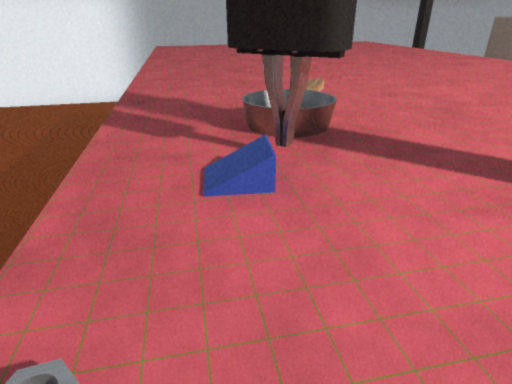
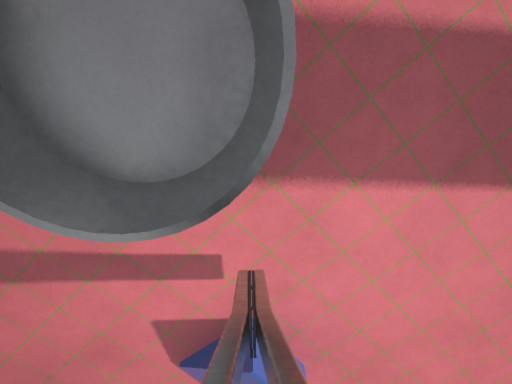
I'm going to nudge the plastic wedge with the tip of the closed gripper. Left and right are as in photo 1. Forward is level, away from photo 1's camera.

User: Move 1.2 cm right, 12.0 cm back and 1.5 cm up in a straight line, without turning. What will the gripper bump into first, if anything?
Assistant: Nothing
